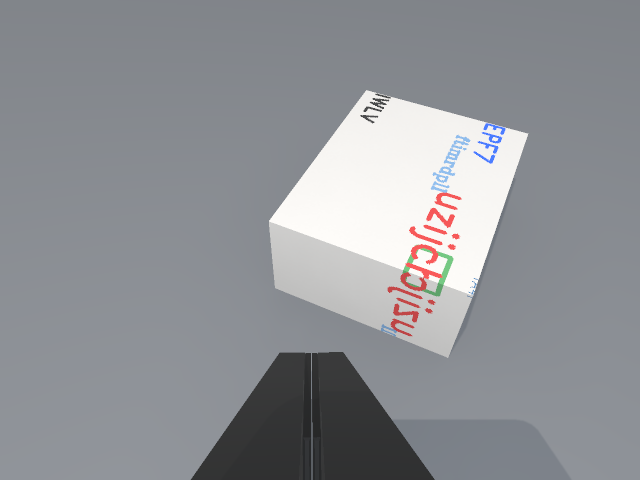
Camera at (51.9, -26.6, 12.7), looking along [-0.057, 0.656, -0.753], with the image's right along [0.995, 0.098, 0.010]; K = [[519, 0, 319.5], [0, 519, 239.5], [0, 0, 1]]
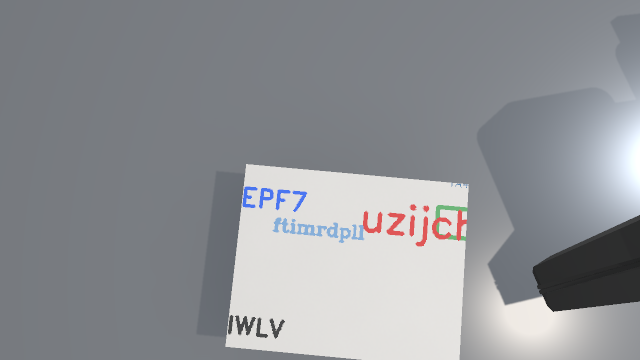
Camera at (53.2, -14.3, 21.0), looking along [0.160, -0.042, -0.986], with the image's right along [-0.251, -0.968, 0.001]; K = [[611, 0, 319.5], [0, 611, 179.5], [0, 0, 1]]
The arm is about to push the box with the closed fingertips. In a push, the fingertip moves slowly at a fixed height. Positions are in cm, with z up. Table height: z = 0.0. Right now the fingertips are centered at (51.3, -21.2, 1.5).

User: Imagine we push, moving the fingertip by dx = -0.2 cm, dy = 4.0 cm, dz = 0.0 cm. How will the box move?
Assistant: It slides, and turns clockwise by about 10° (seen from above).

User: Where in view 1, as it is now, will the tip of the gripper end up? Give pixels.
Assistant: (320, 251)

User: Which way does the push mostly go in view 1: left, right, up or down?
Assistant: up

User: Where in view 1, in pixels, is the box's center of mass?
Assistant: (402, 210)

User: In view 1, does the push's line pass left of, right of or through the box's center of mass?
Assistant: Left of it

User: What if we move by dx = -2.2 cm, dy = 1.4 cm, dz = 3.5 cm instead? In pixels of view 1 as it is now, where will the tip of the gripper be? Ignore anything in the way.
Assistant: (212, 227)

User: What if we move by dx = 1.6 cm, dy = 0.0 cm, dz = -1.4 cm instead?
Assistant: (375, 414)

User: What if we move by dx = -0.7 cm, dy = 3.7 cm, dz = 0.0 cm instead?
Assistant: (299, 257)
